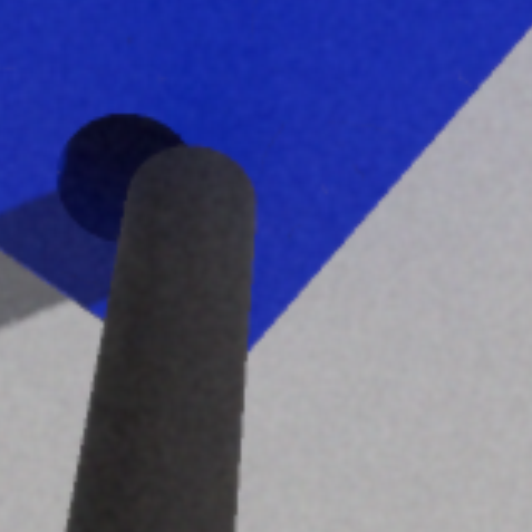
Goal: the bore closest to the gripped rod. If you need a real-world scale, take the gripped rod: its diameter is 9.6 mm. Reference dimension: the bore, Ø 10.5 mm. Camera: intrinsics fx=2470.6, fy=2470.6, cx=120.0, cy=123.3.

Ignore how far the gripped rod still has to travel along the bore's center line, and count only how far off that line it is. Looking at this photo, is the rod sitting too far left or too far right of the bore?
It's sitting too far right.
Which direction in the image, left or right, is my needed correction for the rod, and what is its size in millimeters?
Left, 5.0 mm
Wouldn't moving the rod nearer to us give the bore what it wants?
Yes
